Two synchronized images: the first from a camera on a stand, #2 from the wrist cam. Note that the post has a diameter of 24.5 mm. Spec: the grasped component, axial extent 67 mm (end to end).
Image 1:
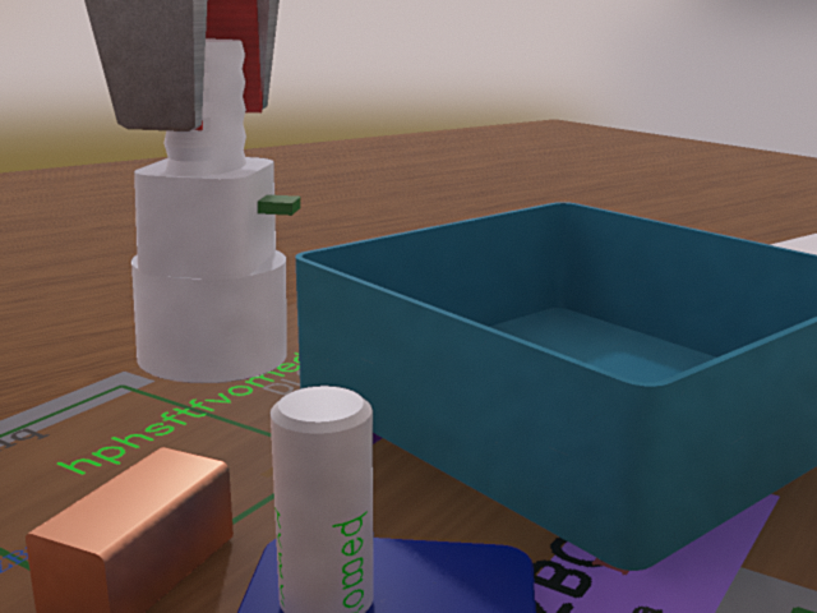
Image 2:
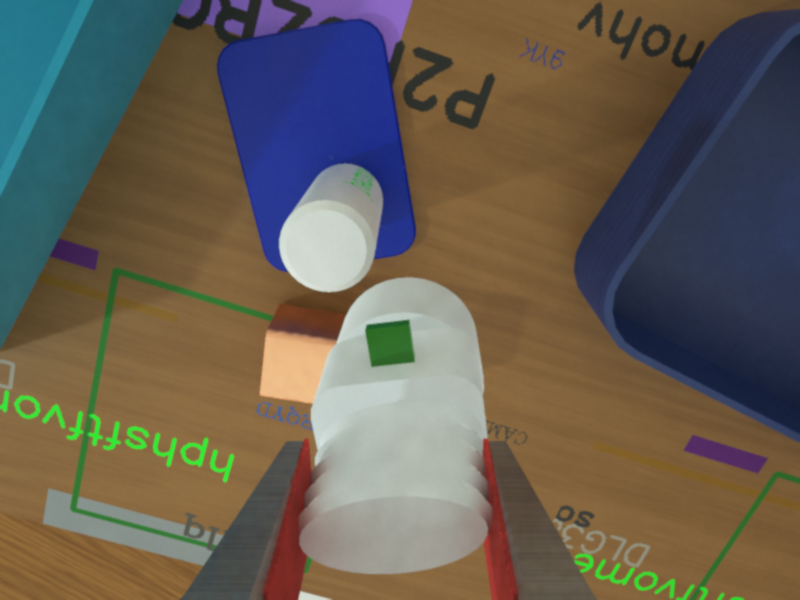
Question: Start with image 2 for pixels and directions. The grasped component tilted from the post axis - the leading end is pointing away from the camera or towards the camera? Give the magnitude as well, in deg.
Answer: away, 1°
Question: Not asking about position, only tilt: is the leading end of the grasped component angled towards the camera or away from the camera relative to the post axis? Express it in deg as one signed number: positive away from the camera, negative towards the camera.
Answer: 1
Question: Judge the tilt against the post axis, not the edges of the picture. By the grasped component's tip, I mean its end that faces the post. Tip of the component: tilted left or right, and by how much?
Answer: Right by 2°
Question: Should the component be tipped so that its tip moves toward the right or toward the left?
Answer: Its tip should move toward the left.
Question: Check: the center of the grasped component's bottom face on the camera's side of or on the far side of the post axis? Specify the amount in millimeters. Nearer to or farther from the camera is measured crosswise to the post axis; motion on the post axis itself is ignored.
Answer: far side, 12.7 mm
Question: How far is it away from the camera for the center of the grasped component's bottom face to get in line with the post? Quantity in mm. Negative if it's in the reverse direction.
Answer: -12.7
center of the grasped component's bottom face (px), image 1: (213, 356)
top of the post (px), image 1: (321, 403)
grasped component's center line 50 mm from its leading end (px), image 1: (206, 125)
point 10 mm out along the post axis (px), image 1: (319, 364)
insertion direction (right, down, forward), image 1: [0.00, 0.95, 0.32]
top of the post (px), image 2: (326, 249)
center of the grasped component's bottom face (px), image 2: (408, 341)
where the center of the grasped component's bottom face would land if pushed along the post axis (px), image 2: (409, 311)
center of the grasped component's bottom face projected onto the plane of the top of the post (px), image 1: (218, 432)
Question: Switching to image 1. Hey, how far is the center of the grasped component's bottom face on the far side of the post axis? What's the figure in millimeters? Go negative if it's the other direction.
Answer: -12.4
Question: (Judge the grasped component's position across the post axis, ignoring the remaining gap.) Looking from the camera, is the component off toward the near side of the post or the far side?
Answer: Near side
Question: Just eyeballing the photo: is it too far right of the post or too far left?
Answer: It's too far left.
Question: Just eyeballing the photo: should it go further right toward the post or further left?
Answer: It should go further right.
